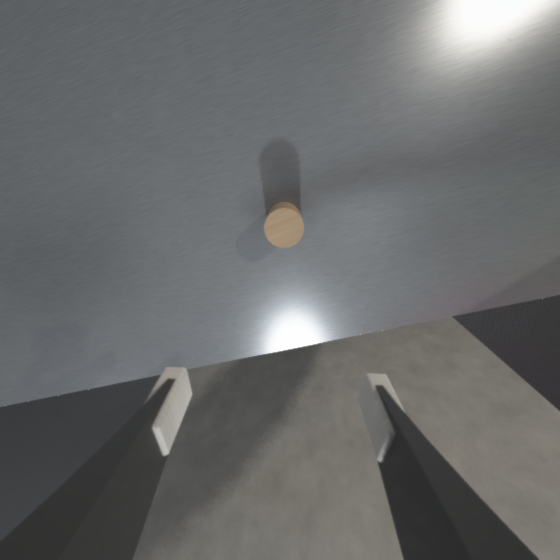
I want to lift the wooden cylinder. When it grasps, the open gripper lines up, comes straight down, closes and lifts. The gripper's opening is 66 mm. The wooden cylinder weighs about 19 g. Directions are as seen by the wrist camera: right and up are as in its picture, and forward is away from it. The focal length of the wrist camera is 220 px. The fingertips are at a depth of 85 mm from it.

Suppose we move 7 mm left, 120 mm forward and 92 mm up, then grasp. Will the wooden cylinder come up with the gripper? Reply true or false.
true

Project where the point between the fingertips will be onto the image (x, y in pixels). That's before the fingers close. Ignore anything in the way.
(270, 224)

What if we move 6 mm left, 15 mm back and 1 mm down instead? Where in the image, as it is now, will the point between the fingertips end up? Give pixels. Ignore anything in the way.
(254, 409)

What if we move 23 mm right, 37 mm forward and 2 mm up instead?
(318, 348)

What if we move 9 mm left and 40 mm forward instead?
(261, 351)

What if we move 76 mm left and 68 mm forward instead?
(168, 337)

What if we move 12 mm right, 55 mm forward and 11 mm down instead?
(295, 361)

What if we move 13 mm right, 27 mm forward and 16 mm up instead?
(301, 326)

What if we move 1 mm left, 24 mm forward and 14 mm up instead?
(274, 333)

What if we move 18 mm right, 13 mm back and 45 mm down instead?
(329, 538)
